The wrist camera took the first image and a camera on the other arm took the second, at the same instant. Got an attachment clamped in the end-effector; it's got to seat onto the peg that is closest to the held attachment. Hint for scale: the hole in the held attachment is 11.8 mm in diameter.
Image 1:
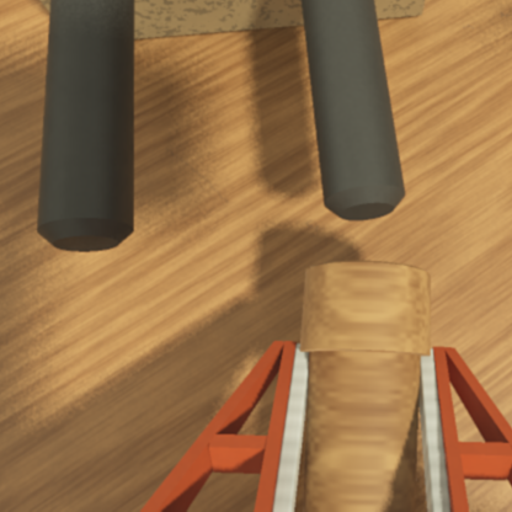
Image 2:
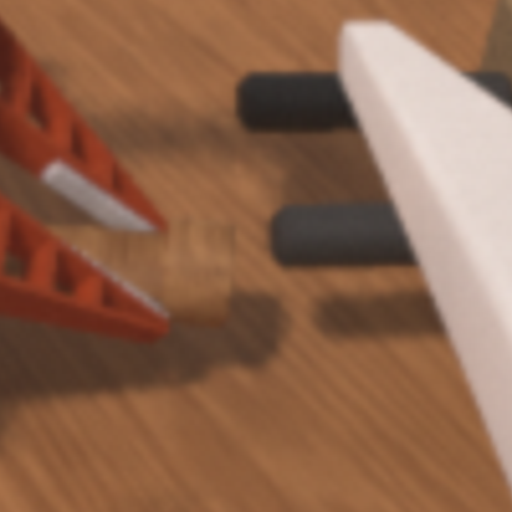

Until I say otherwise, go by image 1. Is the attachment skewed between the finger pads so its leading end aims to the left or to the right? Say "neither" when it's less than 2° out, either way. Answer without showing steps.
neither

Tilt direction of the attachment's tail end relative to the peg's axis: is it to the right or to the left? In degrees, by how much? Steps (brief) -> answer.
Leading end at [368, 273]
30 mm back along its center line: [359, 495]
If it were straight, that would be at [397, 492]
The difference has a component of 37.2 px to the left
At about 7.47 px/mm, that's 37.2 / 7.47 = 5.0 mm
Its tail end leans asin(5.0 / 30) = 10° that way, so its leading end points to the right
Final answer: left, 10°

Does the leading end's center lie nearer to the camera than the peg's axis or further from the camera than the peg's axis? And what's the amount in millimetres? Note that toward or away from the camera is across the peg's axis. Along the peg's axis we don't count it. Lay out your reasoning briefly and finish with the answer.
Image 1: leading end at [368, 273], peg at [366, 212]
Image 2: leading end at [228, 275], peg at [273, 237]
Let g be the gap along the axis, d the offset away from image 1's camera, and s the offset to the right in image 1
s ≈ -1.0 mm
In image 1 it looks 9.2 mm out along the axis: 0.96 g + 0.3 d = 9.2
In image 2 it looks 6.6 mm across the axis (down is positive): 0.77 d + 0.64 s = 6.6
Solving: g = 6.6 mm, d = 9.4 mm
Final answer: further, 9.4 mm

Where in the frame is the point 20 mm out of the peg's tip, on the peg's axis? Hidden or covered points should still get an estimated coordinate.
[386, 360]

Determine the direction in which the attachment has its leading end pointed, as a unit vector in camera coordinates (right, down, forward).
[0.03, -0.95, 0.32]

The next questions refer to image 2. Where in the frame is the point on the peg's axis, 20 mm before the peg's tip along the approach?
[161, 239]

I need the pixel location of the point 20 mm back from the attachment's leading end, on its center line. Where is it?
[117, 264]

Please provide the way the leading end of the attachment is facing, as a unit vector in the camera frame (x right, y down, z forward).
[0.99, 0.10, -0.05]

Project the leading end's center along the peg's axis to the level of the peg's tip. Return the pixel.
[265, 274]

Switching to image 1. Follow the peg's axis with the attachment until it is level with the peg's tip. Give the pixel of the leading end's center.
[362, 230]
